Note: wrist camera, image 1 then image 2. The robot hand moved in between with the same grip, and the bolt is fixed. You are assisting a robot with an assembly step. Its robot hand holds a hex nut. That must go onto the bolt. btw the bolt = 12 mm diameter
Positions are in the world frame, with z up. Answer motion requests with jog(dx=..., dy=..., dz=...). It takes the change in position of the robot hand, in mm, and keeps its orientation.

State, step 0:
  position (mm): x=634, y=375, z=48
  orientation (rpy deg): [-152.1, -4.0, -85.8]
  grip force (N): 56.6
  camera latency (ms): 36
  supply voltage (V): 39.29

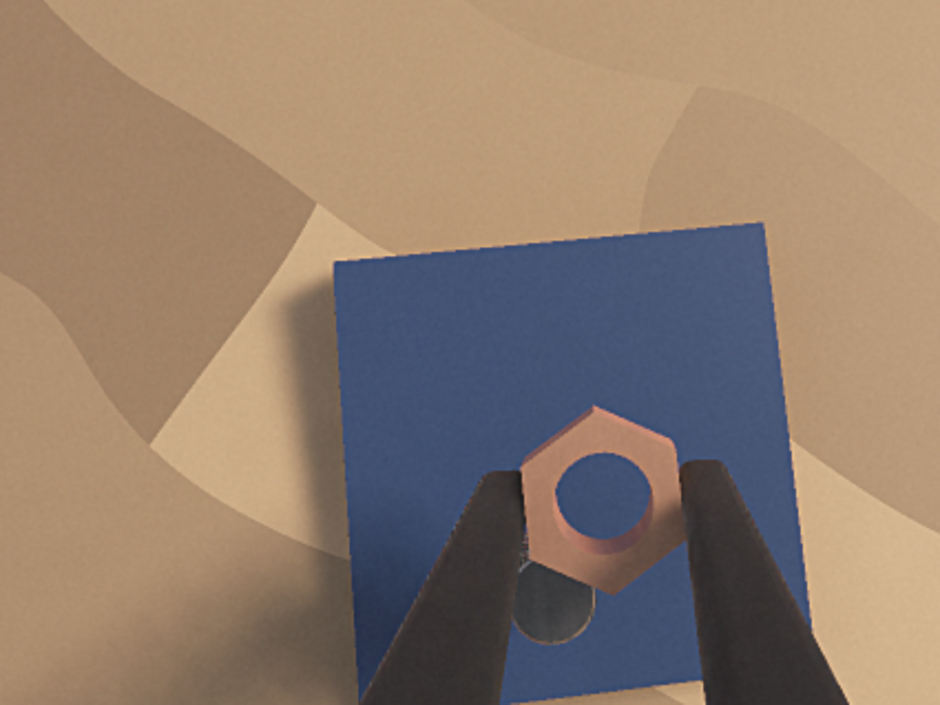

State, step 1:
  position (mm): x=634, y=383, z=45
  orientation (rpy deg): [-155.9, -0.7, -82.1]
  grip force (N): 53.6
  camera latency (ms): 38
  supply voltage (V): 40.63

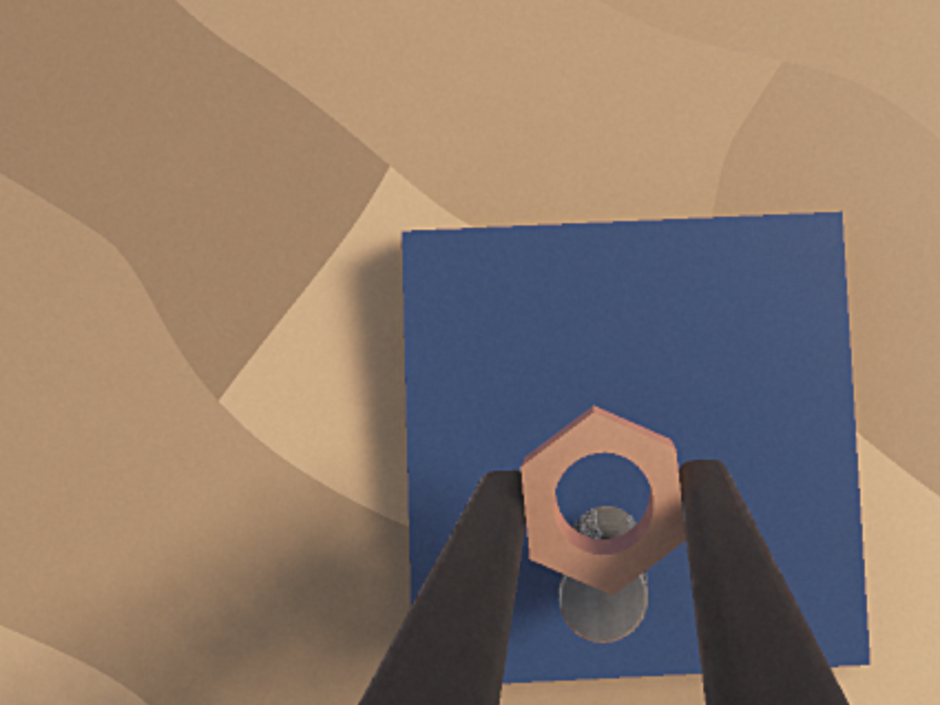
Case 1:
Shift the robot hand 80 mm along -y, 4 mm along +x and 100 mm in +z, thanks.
jog(dx=4, dy=-80, dz=100)
